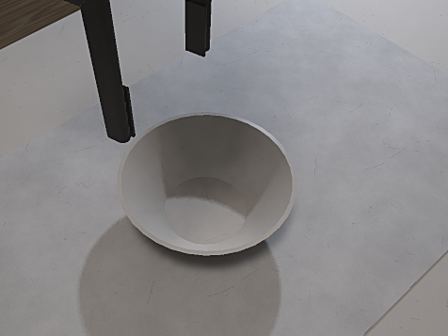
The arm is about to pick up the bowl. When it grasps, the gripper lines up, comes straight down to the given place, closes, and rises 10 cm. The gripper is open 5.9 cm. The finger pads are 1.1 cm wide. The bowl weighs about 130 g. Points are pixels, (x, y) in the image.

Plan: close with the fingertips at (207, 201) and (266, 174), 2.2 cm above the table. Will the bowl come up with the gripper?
No
